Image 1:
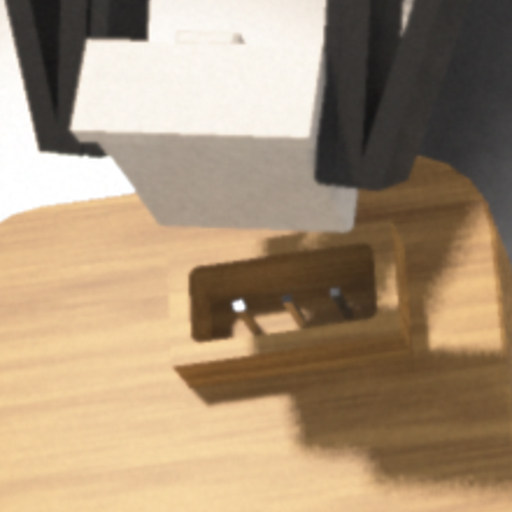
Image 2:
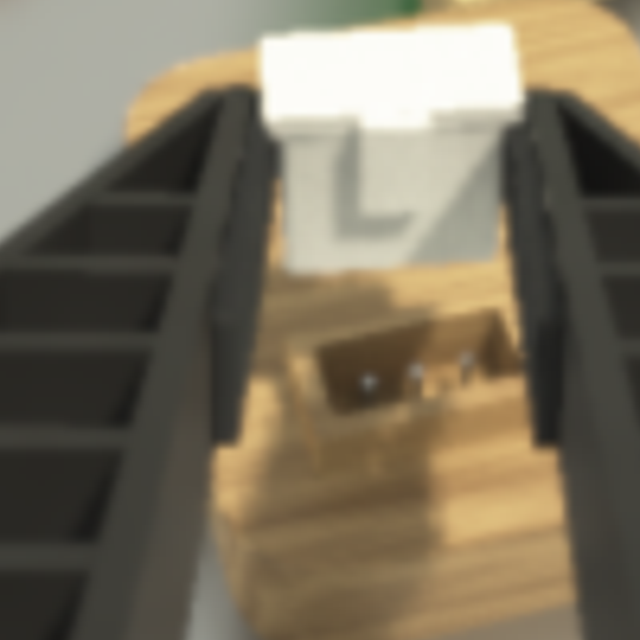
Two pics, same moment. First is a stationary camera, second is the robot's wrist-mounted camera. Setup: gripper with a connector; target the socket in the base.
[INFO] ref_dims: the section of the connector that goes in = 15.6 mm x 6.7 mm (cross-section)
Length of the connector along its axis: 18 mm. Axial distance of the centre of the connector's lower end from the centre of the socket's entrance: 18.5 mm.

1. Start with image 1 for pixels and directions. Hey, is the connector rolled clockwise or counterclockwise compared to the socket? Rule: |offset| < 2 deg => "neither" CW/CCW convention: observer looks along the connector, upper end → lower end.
clockwise

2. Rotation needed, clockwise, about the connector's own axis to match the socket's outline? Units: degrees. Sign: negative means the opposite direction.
-11

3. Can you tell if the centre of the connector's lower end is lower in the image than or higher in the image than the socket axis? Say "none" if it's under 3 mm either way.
none

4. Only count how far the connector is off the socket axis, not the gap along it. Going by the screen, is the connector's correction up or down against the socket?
The correction is down on the screen.

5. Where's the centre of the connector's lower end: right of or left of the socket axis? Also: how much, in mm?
right, 2.7 mm

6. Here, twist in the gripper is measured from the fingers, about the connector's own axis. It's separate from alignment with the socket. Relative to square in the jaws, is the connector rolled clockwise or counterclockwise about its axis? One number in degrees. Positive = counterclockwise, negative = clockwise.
5
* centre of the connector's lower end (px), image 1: (260, 191)
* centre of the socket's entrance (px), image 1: (282, 292)
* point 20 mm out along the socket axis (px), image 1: (220, 197)
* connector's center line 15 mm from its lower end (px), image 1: (208, 106)
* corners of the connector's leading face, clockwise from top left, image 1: (169, 150), (363, 156), (352, 234), (156, 227)
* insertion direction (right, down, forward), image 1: [0.03, 0.37, 0.93]
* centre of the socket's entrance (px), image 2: (418, 360)
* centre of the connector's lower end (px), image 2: (388, 233)
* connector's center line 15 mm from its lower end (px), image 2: (389, 99)
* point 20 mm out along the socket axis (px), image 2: (422, 206)
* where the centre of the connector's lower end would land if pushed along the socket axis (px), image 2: (387, 374)
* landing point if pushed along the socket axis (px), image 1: (314, 280)

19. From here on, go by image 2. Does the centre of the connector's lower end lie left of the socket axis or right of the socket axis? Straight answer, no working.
left
